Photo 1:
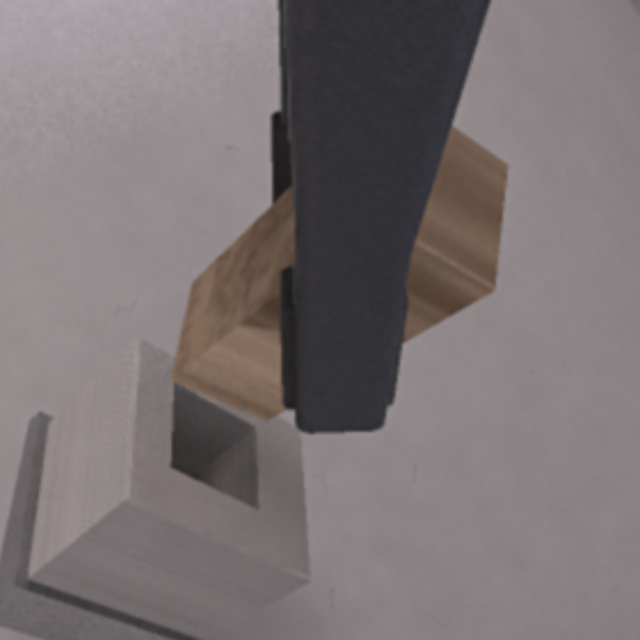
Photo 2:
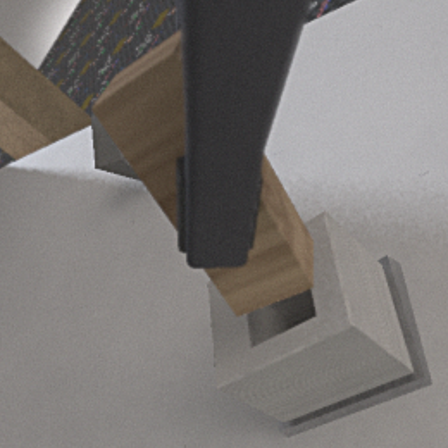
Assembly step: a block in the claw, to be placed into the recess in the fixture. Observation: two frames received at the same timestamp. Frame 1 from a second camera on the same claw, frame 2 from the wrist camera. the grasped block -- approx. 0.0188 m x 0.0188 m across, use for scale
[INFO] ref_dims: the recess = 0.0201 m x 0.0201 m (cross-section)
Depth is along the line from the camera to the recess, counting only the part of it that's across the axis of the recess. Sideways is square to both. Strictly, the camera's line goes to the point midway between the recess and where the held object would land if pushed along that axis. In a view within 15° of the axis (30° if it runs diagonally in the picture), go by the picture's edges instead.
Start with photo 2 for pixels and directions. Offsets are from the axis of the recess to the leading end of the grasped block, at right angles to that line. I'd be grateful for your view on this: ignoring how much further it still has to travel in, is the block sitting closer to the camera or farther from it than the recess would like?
closer
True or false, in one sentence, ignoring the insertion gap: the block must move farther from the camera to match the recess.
True, it must move farther from the camera.
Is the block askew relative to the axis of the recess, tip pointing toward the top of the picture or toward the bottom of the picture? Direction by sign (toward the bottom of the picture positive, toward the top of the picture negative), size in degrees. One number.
18
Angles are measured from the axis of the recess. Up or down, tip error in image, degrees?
Down 18°
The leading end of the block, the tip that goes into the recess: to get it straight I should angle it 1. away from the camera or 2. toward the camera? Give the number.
1
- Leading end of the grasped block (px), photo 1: (228, 353)
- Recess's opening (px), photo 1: (216, 446)
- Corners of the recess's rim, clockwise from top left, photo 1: (173, 381), (256, 427), (259, 510), (170, 467)
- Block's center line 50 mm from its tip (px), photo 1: (421, 208)
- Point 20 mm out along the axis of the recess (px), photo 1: (289, 388)
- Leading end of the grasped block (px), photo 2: (276, 279)
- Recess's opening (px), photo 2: (277, 301)
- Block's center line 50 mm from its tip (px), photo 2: (155, 86)
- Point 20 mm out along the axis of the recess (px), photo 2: (229, 266)
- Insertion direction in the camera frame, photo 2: [0.69, 0.37, 0.62]
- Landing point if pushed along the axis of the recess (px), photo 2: (311, 305)
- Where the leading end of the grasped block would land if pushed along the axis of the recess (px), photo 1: (177, 398)
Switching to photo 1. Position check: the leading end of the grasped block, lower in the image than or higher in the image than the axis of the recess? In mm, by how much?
Higher, 11.1 mm
